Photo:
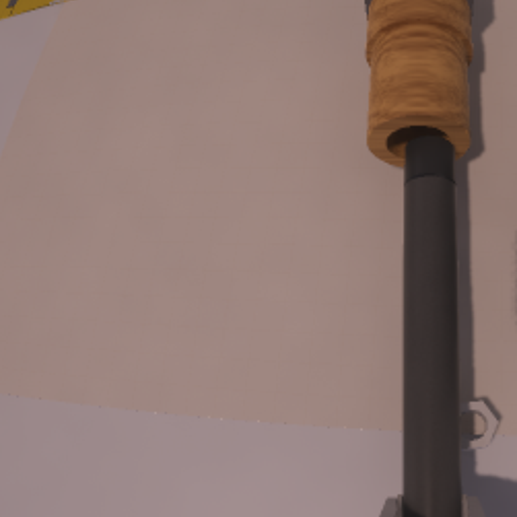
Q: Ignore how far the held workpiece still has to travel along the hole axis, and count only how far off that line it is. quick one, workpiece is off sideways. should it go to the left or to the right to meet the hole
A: to the left
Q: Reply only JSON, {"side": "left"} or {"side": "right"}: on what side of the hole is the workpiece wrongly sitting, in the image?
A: {"side": "right"}
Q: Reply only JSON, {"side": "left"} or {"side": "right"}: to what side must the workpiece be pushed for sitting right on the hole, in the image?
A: {"side": "left"}
